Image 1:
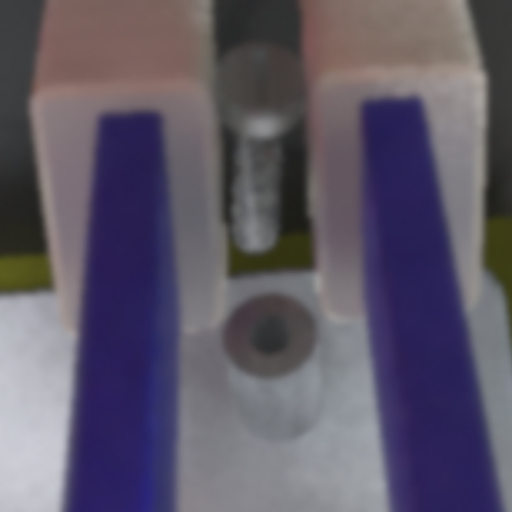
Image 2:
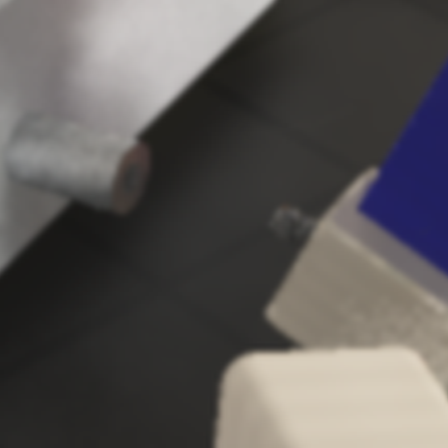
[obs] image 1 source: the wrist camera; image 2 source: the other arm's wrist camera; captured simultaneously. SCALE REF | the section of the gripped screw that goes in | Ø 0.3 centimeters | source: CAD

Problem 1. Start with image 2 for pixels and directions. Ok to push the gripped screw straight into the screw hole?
No. Tilt the gripped screw's rear end 5° up in the image and 3° farther from the camera, pivoting on its tip. Then push it straight in.

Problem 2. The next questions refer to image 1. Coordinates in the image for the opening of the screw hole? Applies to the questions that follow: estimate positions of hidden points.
(270,335)

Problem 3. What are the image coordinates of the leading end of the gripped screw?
(254,233)

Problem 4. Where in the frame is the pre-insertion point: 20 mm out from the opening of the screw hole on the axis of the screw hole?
(250,202)

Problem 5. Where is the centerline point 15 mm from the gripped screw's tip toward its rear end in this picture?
(259,105)

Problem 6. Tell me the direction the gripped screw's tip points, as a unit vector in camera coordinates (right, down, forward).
[-0.10, 0.59, 0.80]

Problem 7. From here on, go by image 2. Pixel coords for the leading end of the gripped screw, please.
(279,221)

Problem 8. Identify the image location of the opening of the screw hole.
(130,178)

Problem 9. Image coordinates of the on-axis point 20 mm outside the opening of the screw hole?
(318,233)

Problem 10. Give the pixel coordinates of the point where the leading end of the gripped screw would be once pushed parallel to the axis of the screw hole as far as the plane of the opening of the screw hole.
(130,177)

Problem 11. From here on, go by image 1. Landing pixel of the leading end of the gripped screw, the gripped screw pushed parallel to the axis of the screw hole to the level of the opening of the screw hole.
(270,336)
